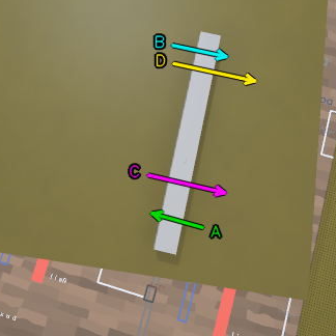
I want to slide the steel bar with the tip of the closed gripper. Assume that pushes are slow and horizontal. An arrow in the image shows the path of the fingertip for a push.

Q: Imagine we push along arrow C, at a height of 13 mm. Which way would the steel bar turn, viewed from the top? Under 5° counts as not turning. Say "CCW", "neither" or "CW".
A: CCW

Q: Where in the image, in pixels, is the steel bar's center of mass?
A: (188, 138)

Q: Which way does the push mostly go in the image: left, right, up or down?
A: right

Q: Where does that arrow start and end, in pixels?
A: From (148, 175) to (224, 192)
